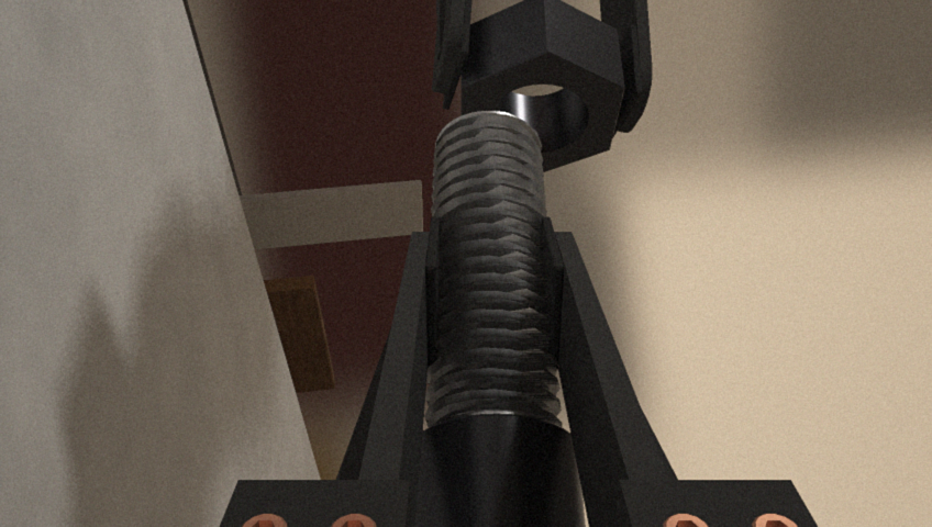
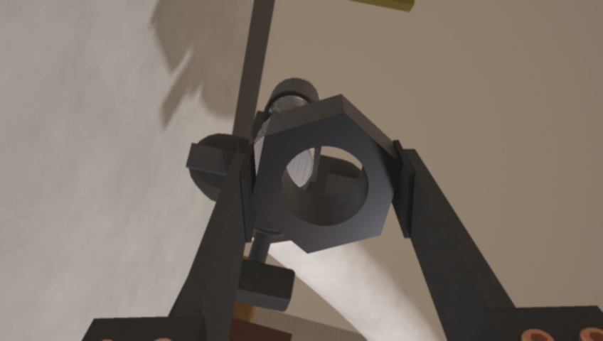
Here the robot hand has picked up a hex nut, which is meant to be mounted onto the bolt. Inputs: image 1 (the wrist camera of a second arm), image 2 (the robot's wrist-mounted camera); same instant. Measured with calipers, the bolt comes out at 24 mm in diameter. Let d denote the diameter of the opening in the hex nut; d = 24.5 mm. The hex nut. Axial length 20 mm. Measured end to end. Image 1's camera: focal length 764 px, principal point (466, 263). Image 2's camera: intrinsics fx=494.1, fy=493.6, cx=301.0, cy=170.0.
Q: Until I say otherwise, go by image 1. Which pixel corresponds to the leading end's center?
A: (539, 120)
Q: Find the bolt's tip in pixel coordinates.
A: (487, 147)
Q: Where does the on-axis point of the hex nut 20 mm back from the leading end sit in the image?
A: (536, 63)
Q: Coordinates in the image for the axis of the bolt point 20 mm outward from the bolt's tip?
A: (485, 85)
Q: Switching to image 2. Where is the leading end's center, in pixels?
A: (324, 160)
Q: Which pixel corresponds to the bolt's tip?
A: (280, 163)
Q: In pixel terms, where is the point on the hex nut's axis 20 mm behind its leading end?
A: (324, 186)
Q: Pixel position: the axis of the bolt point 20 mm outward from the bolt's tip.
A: (276, 183)
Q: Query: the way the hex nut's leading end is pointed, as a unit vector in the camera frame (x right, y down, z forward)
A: [0.03, -0.39, 0.92]
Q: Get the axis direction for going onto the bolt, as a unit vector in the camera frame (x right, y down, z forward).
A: [0.04, -0.33, 0.94]
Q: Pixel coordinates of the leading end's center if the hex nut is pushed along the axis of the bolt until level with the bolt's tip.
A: (323, 143)
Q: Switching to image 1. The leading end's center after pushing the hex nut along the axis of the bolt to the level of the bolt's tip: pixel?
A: (543, 180)
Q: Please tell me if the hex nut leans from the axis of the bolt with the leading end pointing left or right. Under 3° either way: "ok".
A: ok
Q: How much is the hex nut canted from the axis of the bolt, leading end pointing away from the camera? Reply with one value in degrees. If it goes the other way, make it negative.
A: 3
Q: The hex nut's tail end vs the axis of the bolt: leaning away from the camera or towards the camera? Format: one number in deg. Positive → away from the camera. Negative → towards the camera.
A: -3
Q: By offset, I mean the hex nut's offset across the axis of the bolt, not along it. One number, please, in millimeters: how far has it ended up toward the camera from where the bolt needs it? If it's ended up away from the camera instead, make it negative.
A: -12 mm
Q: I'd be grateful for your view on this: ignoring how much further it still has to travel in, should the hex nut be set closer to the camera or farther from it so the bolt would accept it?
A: closer
